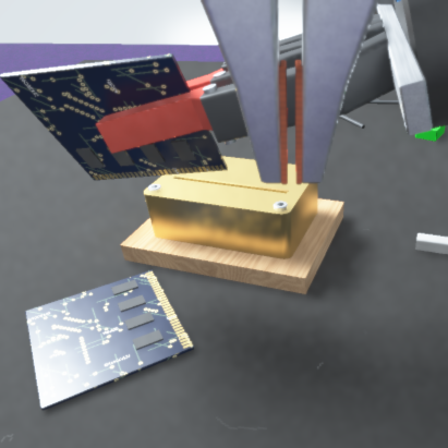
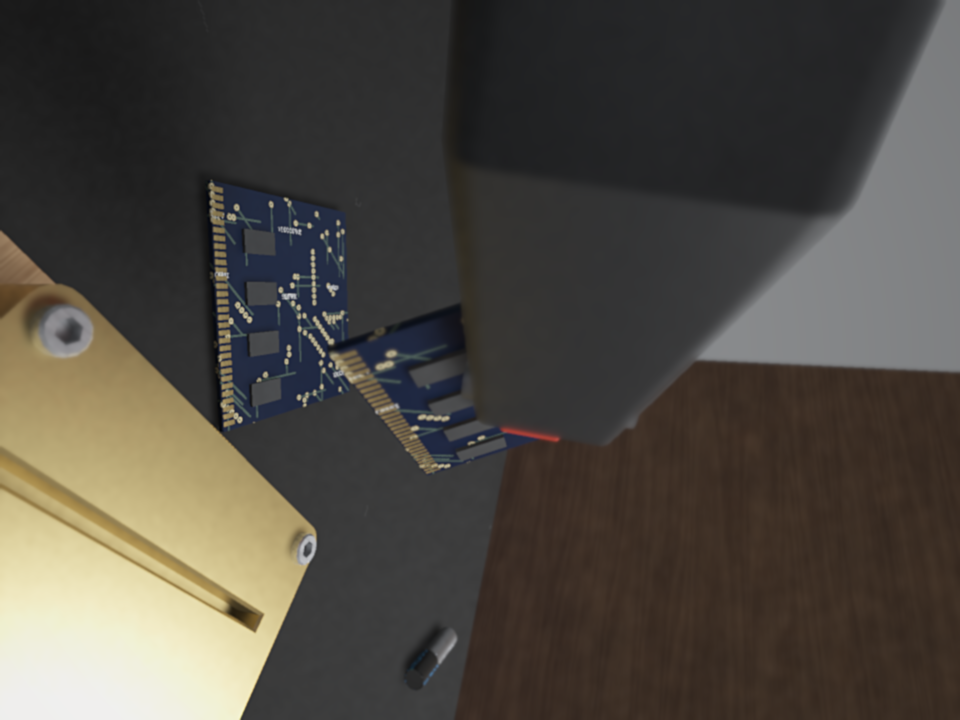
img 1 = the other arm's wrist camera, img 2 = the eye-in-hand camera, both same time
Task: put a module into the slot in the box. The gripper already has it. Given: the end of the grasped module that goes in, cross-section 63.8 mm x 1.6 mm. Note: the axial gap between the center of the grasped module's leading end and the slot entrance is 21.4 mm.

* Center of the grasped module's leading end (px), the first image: [159, 174]
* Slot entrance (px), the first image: [229, 184]
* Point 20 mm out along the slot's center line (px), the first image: [224, 148]
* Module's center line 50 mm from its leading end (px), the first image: [100, 89]
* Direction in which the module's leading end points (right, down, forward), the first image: [0.16, 0.45, 0.88]
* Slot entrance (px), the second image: [155, 560]
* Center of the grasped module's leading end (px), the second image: [388, 426]
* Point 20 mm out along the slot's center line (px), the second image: [259, 583]
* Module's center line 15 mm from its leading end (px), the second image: [457, 404]
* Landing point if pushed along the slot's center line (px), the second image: [300, 417]
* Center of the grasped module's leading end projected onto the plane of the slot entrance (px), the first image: [168, 215]
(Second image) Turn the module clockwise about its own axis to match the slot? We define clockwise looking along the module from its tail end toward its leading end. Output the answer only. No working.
Yes
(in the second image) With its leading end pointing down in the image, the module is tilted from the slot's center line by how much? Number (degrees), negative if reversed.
25.3
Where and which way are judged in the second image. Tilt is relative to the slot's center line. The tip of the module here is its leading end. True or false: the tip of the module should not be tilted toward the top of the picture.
False
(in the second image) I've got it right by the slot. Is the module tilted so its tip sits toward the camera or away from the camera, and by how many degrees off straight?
Tip toward the camera, 11.6°
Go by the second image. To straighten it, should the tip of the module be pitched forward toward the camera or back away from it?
The tip should be pitched back away from the camera.
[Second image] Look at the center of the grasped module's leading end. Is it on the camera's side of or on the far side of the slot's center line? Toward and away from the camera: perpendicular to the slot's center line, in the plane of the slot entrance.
Far side
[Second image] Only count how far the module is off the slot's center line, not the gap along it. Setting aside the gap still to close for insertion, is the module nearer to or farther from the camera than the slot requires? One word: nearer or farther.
farther
